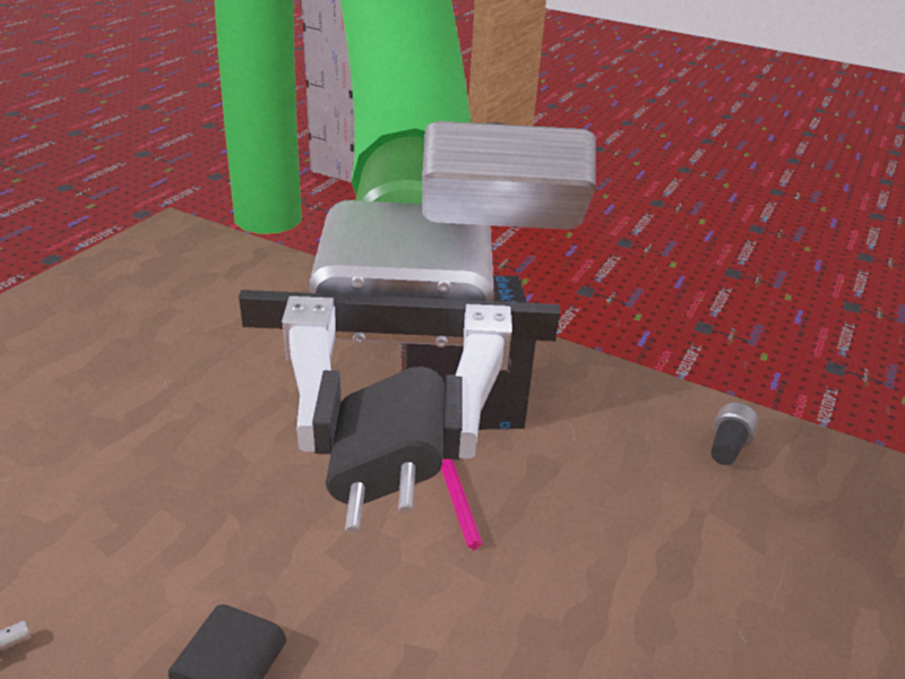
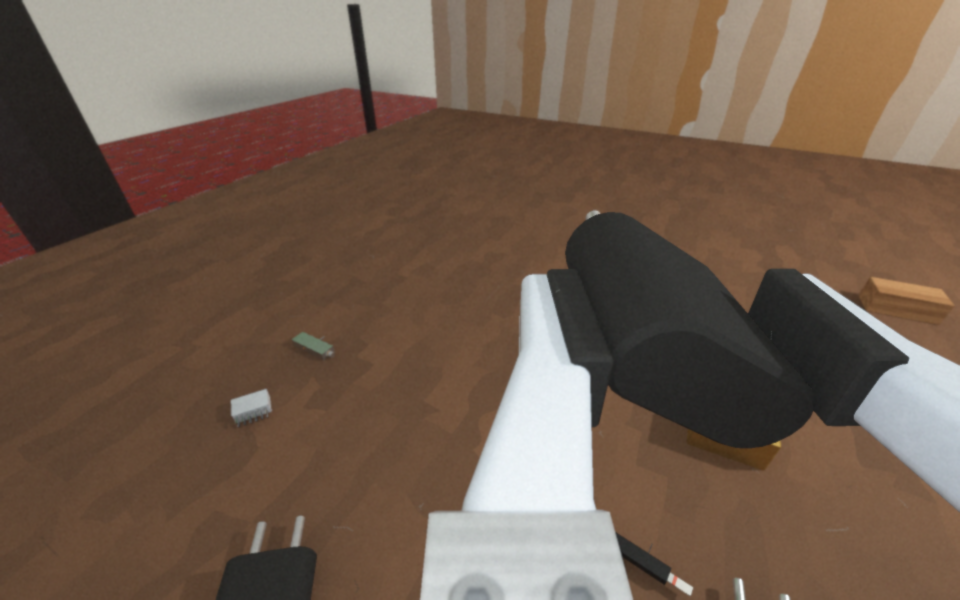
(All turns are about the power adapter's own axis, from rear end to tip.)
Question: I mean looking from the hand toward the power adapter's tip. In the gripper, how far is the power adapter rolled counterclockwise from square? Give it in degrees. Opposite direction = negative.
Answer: -31
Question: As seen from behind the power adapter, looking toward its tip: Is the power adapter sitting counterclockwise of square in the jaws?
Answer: no
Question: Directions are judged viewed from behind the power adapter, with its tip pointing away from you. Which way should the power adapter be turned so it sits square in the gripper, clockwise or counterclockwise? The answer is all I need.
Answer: counterclockwise
